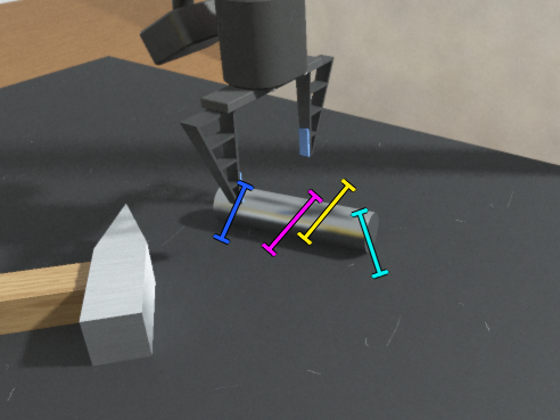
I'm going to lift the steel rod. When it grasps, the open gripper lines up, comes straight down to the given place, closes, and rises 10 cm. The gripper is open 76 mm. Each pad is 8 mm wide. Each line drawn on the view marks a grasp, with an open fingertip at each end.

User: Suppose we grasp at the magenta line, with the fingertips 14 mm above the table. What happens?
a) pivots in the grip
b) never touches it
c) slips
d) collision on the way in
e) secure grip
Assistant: e
